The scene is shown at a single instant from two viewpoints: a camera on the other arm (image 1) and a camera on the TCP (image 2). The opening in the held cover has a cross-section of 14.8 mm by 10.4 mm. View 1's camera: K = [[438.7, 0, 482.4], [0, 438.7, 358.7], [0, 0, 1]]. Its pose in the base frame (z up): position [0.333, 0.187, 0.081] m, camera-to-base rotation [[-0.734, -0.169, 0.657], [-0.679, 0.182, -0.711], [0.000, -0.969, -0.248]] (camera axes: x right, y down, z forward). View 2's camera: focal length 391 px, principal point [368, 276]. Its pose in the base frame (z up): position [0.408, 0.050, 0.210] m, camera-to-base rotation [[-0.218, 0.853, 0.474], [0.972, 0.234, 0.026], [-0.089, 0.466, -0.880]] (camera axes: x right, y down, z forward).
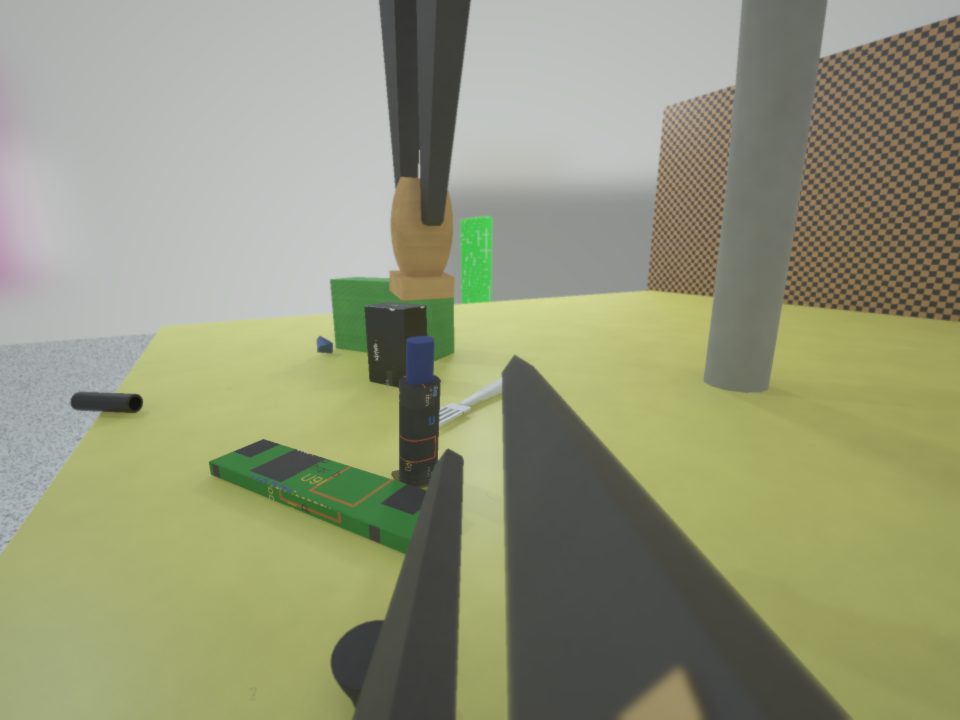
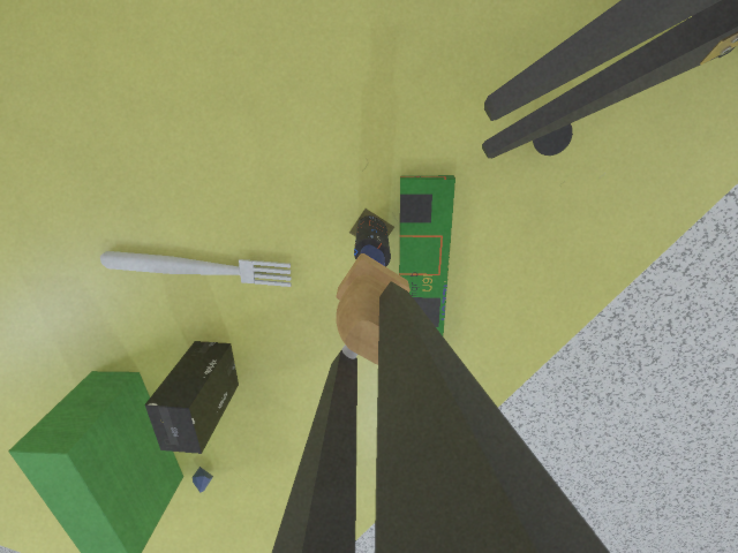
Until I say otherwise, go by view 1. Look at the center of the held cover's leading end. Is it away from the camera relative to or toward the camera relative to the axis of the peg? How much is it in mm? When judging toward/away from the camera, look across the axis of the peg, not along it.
0 mm

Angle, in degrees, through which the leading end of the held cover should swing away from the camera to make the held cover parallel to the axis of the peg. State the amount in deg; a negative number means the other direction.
0

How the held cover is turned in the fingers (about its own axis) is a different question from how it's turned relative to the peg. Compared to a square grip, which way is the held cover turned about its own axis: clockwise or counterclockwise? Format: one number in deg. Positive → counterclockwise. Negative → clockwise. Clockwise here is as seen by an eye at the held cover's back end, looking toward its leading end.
0
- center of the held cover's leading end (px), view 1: [421, 294]
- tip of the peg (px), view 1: [420, 339]
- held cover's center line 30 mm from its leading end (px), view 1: [422, 226]
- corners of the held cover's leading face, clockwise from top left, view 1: [388, 290], [438, 287], [454, 297], [402, 301]
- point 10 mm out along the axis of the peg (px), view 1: [421, 319]
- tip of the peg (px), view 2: [372, 268]
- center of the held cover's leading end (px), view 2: [372, 285]
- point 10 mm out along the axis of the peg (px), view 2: [372, 275]
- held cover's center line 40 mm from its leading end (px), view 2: [373, 329]
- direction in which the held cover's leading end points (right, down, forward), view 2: [0.01, -0.36, 0.93]
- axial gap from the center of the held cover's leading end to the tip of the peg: 23 mm
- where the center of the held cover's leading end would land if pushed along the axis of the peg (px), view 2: [372, 268]
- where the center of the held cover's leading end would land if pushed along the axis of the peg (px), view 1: [420, 339]
